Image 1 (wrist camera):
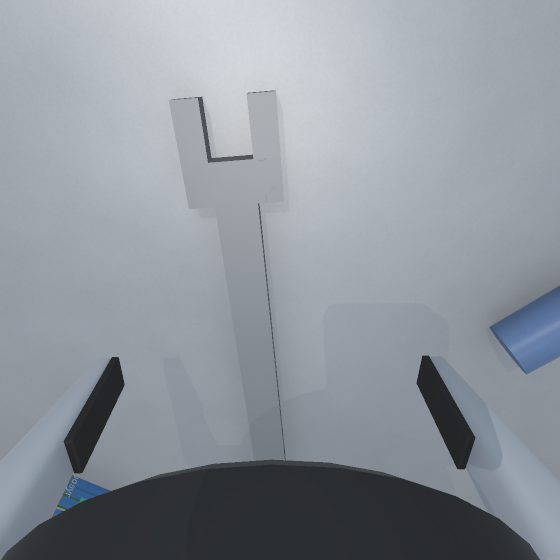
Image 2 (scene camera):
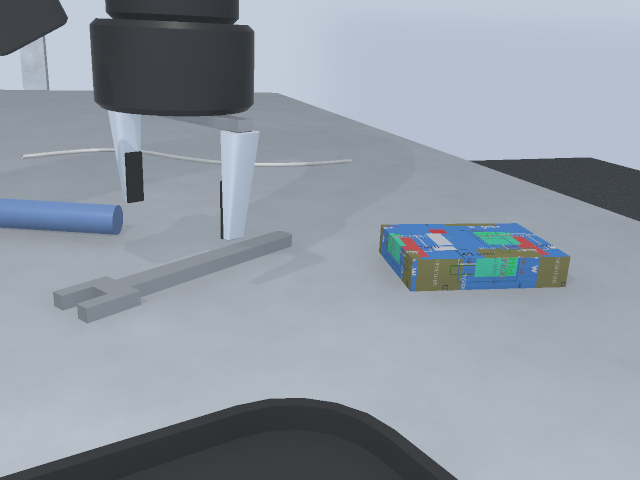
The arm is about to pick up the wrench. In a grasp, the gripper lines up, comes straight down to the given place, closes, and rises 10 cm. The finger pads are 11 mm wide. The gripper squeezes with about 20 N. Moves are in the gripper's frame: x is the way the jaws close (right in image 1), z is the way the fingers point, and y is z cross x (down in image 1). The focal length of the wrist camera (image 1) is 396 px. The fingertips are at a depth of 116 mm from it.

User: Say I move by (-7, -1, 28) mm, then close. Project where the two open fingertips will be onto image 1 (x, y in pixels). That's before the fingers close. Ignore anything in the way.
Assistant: (128, 317) and (374, 316)

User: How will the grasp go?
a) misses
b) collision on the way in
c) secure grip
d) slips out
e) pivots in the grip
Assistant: c

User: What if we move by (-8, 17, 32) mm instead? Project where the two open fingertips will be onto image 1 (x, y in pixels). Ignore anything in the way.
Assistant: (135, 351) and (362, 350)
